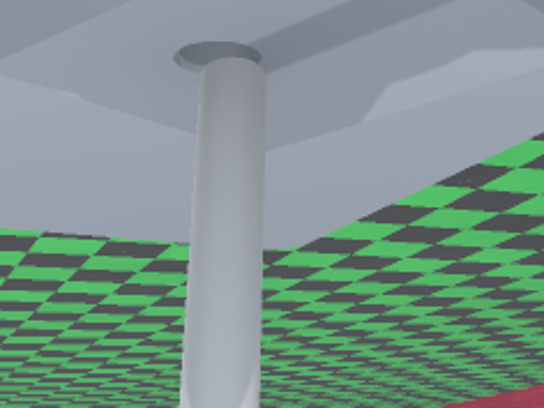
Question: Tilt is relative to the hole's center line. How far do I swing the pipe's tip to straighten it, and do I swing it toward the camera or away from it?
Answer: 16°, toward the camera

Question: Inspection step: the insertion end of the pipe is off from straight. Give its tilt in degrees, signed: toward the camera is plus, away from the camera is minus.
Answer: -16°

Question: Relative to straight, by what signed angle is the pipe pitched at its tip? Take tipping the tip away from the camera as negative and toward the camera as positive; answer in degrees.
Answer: -16°

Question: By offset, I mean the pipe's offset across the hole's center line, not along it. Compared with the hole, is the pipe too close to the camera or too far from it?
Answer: Too far

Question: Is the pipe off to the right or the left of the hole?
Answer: It's off to the right.

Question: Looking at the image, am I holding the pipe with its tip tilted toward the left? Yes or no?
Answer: No

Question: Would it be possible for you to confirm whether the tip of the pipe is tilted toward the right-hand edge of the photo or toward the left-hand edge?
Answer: It is tilted toward the right-hand edge.
